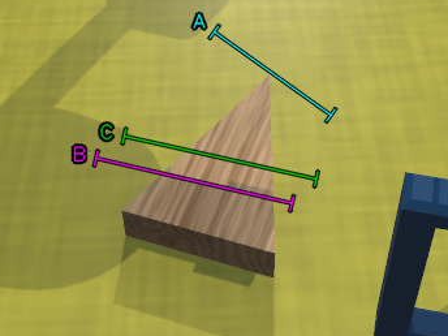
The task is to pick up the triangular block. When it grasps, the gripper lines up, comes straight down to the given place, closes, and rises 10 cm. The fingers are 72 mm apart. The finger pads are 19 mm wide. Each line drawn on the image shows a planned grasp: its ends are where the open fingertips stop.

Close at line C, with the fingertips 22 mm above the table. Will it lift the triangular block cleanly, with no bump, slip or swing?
No.
